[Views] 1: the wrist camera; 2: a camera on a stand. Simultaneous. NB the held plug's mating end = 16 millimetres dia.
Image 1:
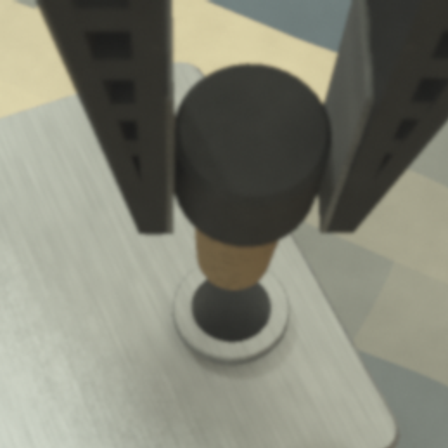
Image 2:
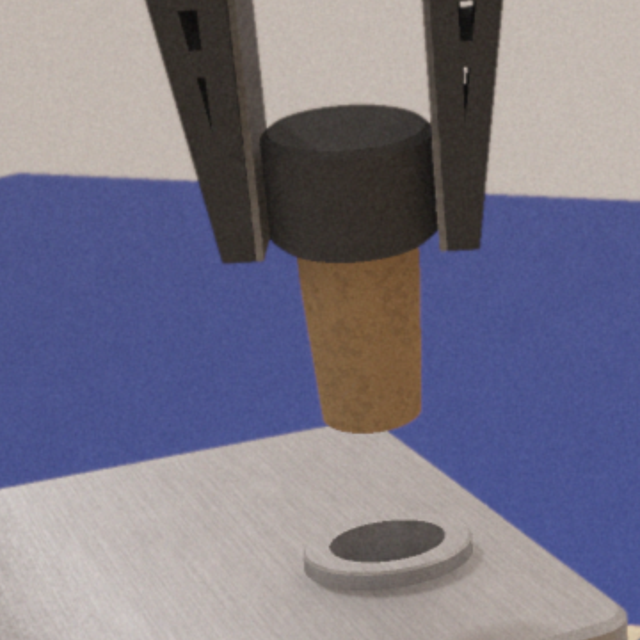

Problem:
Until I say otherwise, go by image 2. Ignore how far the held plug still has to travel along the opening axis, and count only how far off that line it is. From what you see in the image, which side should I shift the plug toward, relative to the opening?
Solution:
The right
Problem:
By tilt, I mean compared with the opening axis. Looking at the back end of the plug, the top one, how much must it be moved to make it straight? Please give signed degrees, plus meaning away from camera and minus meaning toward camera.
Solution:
+9°
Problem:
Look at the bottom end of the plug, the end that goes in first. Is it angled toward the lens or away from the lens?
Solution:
away
